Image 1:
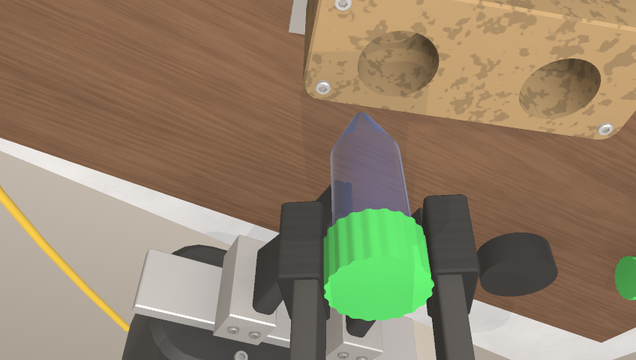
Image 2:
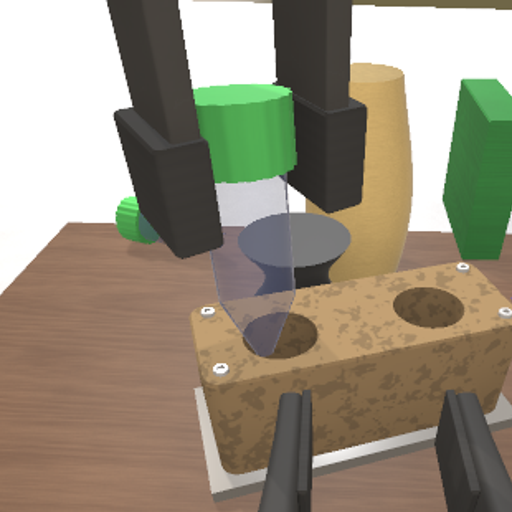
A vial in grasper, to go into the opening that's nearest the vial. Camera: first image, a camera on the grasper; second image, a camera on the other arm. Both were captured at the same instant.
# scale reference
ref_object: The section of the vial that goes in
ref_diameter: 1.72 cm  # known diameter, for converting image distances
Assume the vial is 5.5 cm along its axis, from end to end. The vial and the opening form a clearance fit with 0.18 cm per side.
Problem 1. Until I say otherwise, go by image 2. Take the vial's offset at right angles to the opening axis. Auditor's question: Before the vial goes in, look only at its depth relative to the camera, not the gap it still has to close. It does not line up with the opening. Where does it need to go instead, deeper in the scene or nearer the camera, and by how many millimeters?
Deeper in the scene, 14.6 mm

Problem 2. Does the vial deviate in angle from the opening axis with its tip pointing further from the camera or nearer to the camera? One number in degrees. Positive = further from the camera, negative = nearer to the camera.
-5

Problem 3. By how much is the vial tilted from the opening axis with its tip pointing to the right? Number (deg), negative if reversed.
1
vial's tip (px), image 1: [361, 118]
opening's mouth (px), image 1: [398, 65]
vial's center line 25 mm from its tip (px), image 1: [367, 184]
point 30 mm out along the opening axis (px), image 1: [409, 149]
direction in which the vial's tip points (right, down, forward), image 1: [-0.01, -0.69, 0.72]
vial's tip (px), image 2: [264, 351]
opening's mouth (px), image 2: [280, 334]
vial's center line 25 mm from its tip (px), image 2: [251, 254]
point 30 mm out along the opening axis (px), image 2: [271, 232]
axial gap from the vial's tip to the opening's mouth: 6.7 mm
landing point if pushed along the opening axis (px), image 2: [267, 371]
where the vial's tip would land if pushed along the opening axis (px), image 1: [360, 101]
